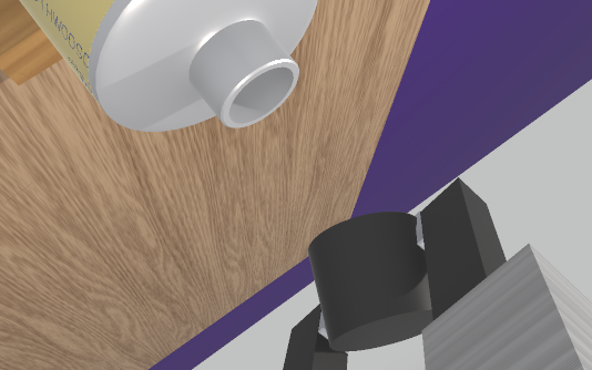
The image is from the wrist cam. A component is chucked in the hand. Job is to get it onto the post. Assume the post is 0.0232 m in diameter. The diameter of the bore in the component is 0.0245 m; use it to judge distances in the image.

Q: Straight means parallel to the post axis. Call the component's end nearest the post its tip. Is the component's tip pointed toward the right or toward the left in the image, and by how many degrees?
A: Toward the right, 22°
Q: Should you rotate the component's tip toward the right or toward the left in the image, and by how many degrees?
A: Toward the left, 22°
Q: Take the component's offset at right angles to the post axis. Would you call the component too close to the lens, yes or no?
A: No
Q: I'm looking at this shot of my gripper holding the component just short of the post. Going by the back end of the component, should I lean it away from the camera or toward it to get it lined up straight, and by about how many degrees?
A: Away from the camera, 14°
